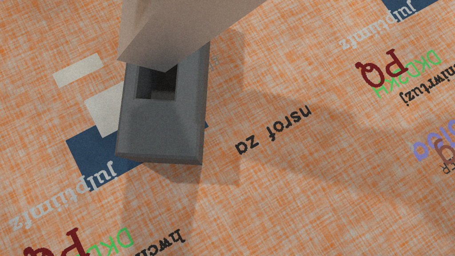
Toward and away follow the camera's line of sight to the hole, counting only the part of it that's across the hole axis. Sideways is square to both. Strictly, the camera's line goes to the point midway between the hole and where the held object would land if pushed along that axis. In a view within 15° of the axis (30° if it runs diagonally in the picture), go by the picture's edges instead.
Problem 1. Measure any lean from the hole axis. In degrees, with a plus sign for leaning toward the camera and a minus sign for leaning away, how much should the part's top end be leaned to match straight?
-17°

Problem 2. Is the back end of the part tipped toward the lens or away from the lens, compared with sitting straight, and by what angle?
Toward the lens, 17°

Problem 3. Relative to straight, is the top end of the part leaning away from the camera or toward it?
It leans 17 degrees toward the camera.

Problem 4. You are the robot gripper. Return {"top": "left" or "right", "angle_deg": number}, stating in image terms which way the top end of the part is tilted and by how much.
{"top": "right", "angle_deg": 29}

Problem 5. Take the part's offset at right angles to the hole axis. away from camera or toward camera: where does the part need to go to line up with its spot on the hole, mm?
away from camera, 1.8 mm

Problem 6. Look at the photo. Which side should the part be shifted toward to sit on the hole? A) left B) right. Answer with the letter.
A

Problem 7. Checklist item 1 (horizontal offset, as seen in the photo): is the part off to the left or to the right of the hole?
Right
